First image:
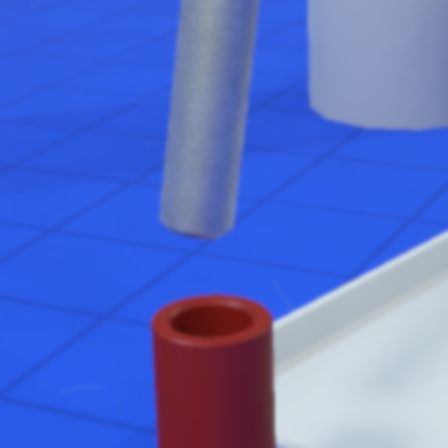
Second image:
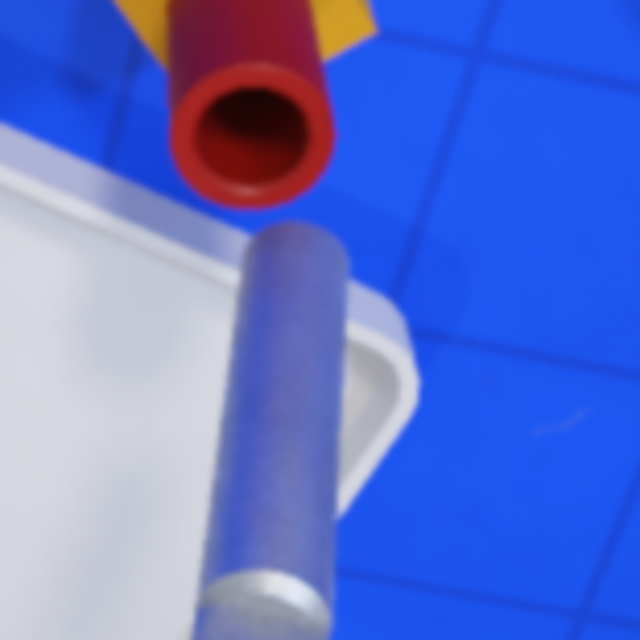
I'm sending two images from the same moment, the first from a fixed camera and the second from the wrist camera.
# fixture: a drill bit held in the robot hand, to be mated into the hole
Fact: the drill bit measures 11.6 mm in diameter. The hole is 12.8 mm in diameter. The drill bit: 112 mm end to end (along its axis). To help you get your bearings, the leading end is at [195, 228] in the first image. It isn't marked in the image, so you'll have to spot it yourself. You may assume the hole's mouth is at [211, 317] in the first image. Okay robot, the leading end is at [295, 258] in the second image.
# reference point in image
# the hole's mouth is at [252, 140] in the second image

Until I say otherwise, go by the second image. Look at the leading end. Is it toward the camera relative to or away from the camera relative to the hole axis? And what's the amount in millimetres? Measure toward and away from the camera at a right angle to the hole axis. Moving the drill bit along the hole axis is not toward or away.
away, 8.6 mm
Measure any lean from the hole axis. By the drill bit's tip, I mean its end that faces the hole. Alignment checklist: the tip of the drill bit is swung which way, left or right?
right
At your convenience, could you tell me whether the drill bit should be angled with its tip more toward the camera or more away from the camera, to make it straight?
Away
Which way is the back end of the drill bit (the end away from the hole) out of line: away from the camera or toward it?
Away from the camera
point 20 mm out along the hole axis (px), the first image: [206, 193]
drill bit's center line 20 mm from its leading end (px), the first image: [209, 104]
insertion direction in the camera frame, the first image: [0.04, 0.95, 0.31]
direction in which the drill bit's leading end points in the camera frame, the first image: [-0.10, 0.95, 0.28]
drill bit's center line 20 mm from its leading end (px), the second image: [284, 384]
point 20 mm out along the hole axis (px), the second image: [263, 239]
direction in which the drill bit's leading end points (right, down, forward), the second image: [0.12, -0.45, 0.88]
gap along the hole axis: 11.2 mm
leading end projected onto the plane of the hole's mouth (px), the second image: [288, 203]
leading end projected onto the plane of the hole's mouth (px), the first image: [198, 295]
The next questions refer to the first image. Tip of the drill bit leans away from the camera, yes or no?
No
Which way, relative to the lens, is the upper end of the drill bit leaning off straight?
Away from the lens
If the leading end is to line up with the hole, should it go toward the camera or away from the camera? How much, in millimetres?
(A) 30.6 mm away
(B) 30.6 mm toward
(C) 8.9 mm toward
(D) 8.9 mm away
C
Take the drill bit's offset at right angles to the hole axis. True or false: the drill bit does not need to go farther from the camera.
True
